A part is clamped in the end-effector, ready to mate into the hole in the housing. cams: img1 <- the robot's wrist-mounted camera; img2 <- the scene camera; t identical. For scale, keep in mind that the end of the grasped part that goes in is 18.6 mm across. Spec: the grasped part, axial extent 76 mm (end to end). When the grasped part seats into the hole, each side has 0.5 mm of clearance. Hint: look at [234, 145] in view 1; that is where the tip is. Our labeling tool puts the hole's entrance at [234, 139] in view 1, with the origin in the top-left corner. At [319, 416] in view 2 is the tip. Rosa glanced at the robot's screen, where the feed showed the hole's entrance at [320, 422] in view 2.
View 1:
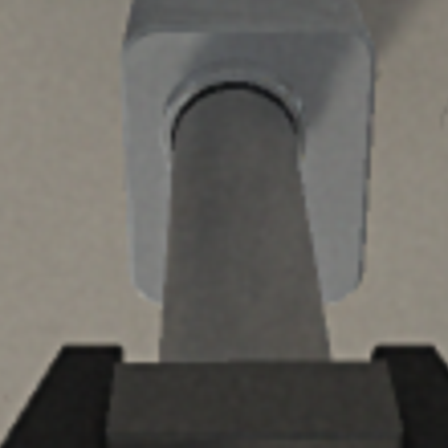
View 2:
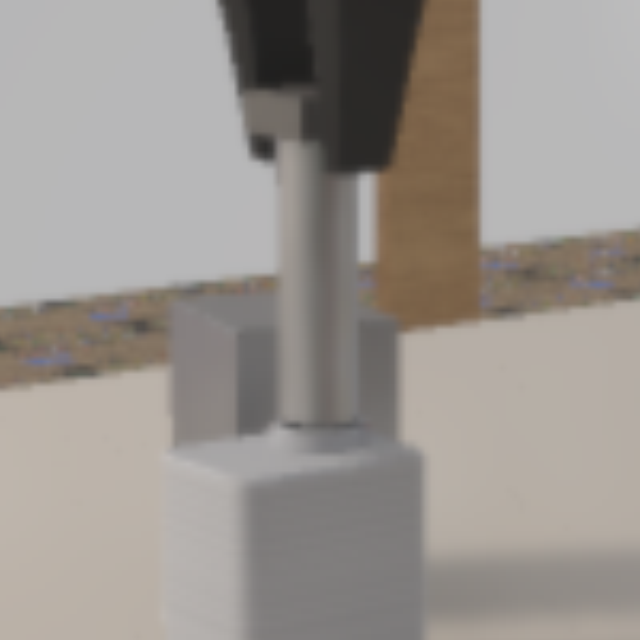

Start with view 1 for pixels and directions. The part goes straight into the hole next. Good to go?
Yes. It's lined up and straight, so guide it straight in.
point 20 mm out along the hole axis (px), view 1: [237, 205]
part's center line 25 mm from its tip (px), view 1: [238, 231]
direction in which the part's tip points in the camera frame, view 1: [0.00, -0.40, 0.92]
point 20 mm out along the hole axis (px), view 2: [319, 337]
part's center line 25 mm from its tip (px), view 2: [318, 310]
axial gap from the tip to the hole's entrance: 1.5 mm
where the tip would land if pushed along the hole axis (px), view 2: [319, 422]
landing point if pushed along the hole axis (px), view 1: [234, 140]
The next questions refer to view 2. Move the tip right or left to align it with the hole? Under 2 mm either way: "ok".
ok
